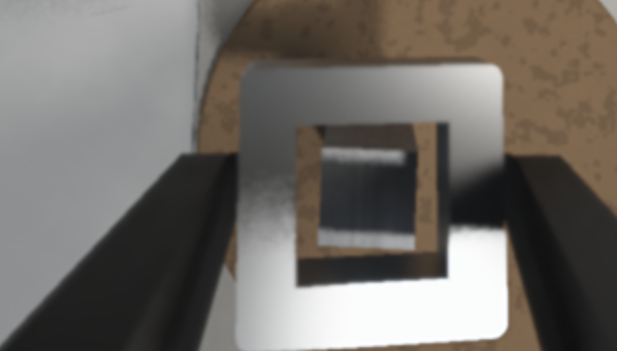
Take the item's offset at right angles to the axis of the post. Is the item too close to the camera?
Yes.

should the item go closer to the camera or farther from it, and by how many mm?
farther from the camera, 5.6 mm

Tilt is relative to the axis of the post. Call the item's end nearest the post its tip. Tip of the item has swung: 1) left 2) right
1

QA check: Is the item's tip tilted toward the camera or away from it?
The tip is tilted 4° away from the camera.

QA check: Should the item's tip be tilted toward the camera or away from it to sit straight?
The tip should be tilted 4° toward the camera.

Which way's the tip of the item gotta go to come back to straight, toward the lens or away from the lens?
Toward

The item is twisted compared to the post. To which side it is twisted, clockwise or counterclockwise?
Counterclockwise

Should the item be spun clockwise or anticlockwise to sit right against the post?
clockwise

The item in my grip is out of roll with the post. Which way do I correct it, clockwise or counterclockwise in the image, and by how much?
Clockwise, by 2°.
